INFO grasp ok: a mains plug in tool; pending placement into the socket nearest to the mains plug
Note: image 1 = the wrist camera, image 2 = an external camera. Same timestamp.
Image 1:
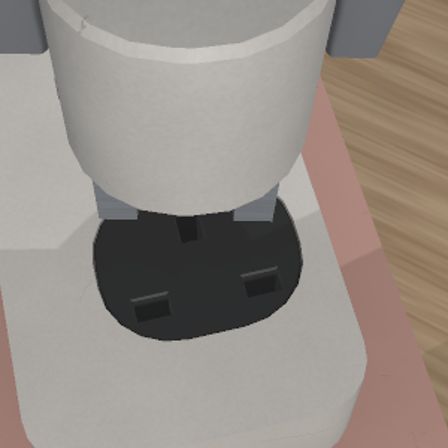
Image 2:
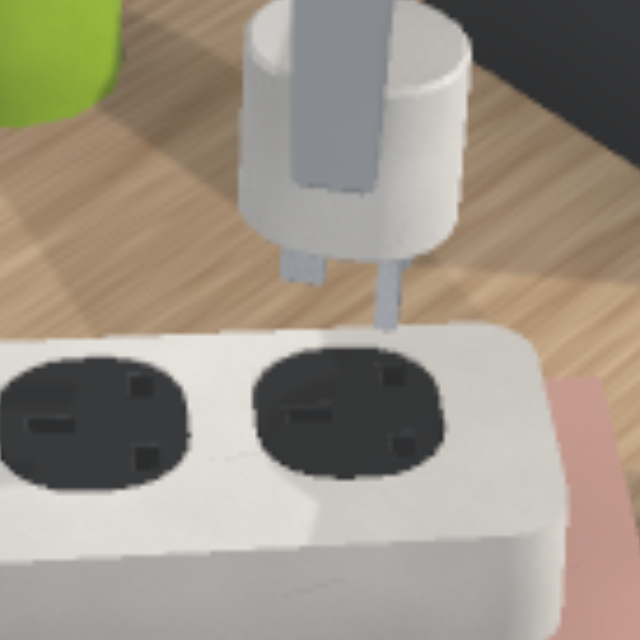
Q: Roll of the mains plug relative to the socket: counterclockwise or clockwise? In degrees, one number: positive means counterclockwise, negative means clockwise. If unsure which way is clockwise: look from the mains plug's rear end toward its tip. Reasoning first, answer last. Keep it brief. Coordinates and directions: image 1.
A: Across its tip, its midline runs from (102, 160) to (270, 162)
Matched to the socket, that would run from (104, 177) to (267, 145)
So it's rolled about 14° clockwise
Final answer: -14
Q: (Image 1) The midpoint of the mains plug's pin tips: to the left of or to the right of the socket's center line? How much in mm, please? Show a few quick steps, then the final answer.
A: Tip at (186, 161), socket at (196, 253)
Gap along the axis ≈ 29.4 mm
Pushed straight in, it lands at (195, 248)
Its miss has a component of 0.9 px left
Scale that way ≈ 5.03 px/mm
Offset = 0.9 / 5.03 = 0.2 mm
Final answer: 0.2 mm left
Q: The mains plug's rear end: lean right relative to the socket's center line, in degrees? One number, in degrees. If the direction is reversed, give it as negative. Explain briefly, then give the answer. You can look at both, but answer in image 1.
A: Tip at (186, 161)
30 mm back along its center line: (187, 39)
If it were straight, that would be at (174, 32)
The difference has a component of 12.4 px right
At about 7.3 px/mm, that's 12.4 / 7.3 = 1.7 mm
Its rear end leans asin(1.7 / 30) = 3° that way, so its tip points left
Final answer: 3
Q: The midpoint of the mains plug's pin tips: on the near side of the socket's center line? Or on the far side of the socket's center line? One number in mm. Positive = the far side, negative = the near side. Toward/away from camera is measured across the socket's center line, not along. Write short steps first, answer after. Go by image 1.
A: Image 1: tip at (186, 161), socket at (196, 253)
Image 2: tip at (343, 284), socket at (348, 410)
Let g be the gap along the axis, d the offset away from image 1's camera, and s the offset to the right in image 1
s ≈ -0.2 mm
In image 1 it looks 15.5 mm out along the axis: 0.5 g + 0.87 d = 15.5
In image 2 it looks 23.2 mm out along the axis: 0.79 g + 0.03 d + 0.61 s = 23.2
Solving: g = 29.5 mm, d = 0.9 mm
Final answer: 0.9
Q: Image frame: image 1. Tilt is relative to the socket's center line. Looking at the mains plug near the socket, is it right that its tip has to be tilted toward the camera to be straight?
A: Yes
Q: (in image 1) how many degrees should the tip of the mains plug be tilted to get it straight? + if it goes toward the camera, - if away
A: +3°
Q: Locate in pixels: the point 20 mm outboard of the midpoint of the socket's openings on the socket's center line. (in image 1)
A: (191, 197)
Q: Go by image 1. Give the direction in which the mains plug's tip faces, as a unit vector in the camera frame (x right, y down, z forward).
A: [0.00, 0.35, 0.94]
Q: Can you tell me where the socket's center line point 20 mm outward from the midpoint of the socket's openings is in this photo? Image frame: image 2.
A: (349, 325)
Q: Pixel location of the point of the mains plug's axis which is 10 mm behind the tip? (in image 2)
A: (346, 237)
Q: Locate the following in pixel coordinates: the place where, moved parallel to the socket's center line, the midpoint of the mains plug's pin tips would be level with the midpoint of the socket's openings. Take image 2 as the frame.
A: (342, 411)
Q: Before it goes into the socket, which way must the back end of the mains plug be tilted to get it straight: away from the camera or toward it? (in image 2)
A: The back end must be tilted 3° toward the camera.
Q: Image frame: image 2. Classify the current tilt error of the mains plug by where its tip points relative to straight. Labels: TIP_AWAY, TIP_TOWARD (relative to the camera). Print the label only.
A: TIP_TOWARD
